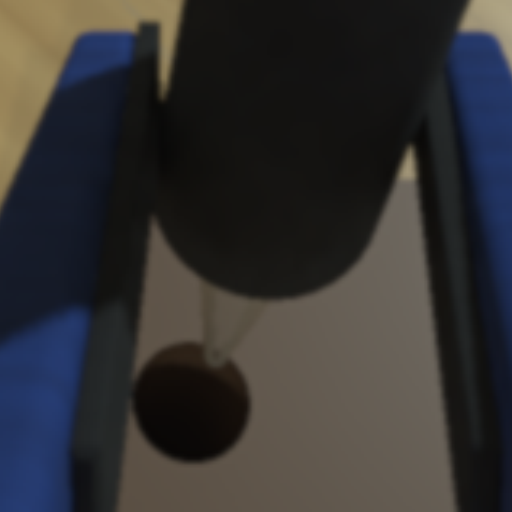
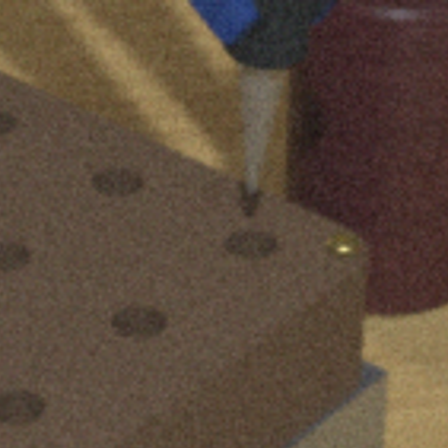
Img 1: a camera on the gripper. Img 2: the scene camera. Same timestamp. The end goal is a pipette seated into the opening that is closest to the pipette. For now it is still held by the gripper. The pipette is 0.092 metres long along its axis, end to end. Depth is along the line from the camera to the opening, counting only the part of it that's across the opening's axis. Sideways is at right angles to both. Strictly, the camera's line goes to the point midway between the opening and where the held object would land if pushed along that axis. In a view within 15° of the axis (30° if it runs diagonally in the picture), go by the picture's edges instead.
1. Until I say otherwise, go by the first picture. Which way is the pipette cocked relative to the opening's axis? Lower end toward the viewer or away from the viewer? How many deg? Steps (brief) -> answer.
If it were straight, the pipette would be seen about 22° from end-on
It's seen about 22° from end-on
Its top leans 22 - 22 = 0°
Answer: 0 deg
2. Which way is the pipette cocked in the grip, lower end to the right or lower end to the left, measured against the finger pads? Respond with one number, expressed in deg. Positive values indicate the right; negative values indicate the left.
-8
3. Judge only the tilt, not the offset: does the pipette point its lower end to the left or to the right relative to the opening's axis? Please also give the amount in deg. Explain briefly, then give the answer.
Lower end at (216, 355)
30 mm back along its center line: (273, 161)
If it were straight, that would be at (305, 181)
The difference has a component of 37.7 px to the left
At about 17.01 px/mm, that's 37.7 / 17.01 = 2.2 mm
Its top leans asin(2.2 / 30) = 4° that way, so its lower end points to the right
Answer: 4 deg right
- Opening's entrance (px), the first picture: (191, 401)
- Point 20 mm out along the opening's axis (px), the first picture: (240, 306)
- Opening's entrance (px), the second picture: (250, 244)
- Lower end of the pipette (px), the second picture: (251, 190)
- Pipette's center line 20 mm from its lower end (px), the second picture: (261, 82)
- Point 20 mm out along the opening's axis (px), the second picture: (252, 141)
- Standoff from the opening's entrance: 10.6 mm
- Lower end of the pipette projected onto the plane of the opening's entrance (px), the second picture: (250, 244)
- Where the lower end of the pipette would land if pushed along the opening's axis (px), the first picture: (191, 402)
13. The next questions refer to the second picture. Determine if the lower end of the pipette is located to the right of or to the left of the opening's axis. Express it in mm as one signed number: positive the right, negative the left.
-0.1
